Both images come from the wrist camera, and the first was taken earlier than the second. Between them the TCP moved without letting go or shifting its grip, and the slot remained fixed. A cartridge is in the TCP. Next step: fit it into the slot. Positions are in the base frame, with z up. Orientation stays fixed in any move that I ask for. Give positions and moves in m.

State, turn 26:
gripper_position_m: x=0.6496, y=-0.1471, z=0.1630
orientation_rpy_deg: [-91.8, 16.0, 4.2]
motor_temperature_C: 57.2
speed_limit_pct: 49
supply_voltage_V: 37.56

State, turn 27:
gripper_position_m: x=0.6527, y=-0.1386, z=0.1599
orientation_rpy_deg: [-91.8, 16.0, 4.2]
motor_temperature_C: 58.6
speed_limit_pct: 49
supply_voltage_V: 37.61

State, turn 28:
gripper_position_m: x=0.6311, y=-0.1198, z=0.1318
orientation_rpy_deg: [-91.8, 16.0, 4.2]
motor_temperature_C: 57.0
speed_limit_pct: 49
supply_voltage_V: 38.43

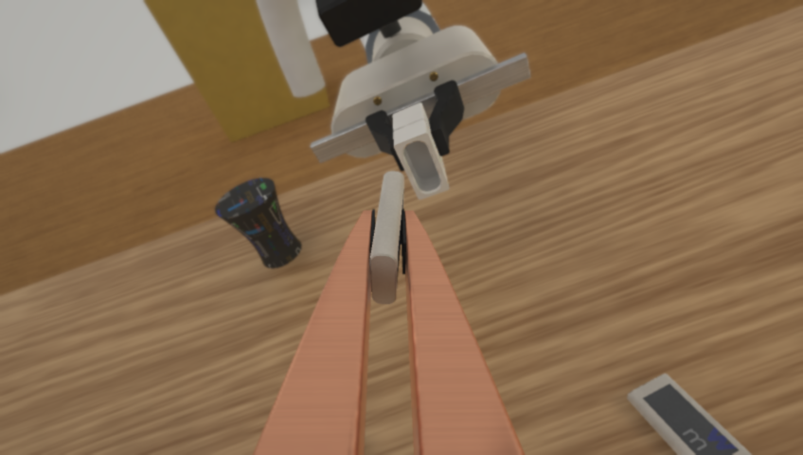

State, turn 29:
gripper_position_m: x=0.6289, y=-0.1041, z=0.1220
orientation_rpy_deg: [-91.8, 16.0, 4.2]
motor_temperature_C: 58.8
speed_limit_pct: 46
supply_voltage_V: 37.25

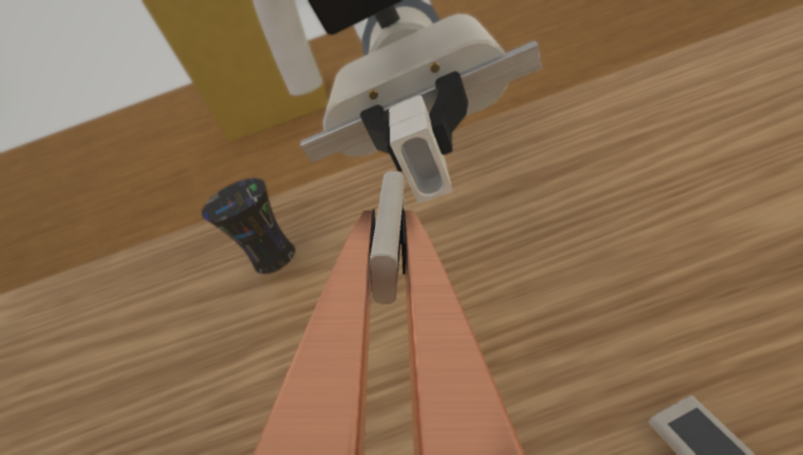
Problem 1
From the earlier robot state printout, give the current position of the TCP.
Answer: x=0.6289, y=-0.1041, z=0.1220
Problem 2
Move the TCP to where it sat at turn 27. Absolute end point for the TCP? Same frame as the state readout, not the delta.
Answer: x=0.6527, y=-0.1386, z=0.1599
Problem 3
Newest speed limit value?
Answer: 46%
